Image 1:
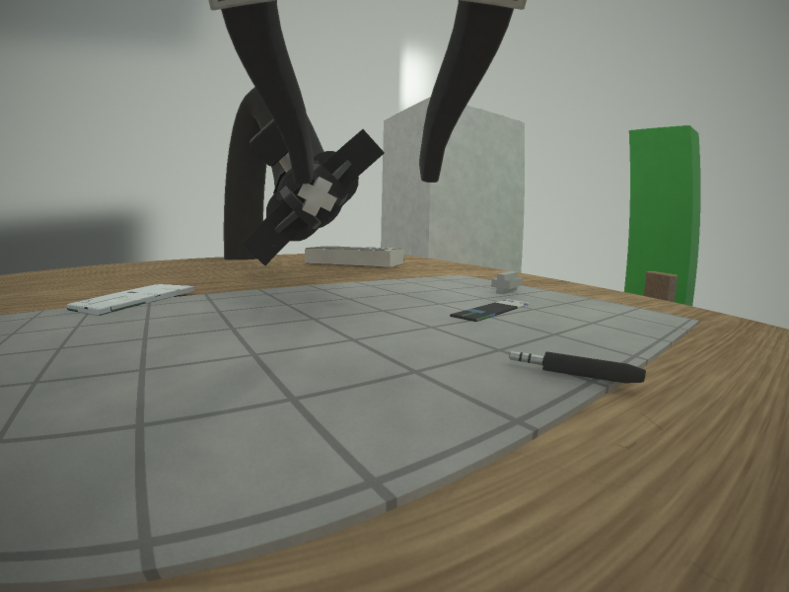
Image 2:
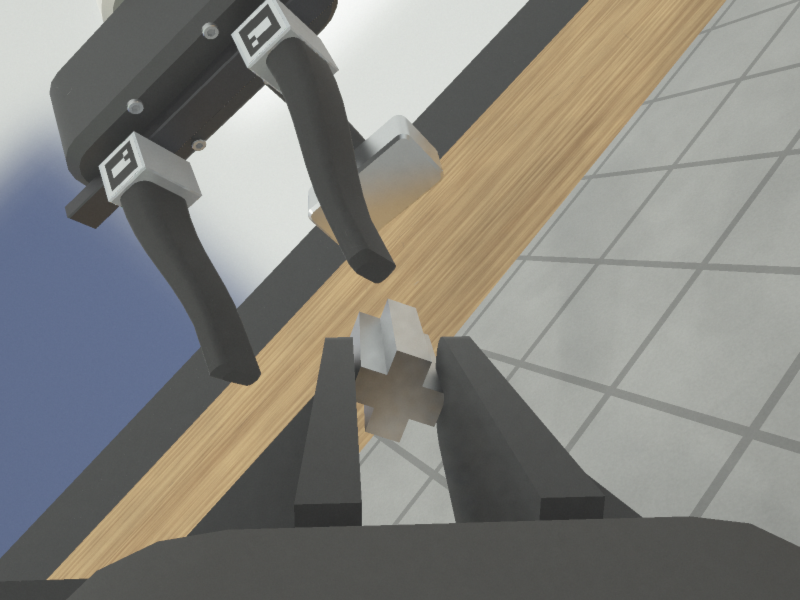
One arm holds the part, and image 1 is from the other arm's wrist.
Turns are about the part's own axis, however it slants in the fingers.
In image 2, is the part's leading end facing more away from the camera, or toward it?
Away

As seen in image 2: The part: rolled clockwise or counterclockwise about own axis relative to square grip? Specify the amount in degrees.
Clockwise, 20°

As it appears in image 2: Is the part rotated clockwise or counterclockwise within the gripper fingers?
Clockwise

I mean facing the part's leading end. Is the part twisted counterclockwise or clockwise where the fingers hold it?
Counterclockwise

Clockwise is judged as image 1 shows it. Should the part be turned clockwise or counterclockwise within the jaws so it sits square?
Clockwise
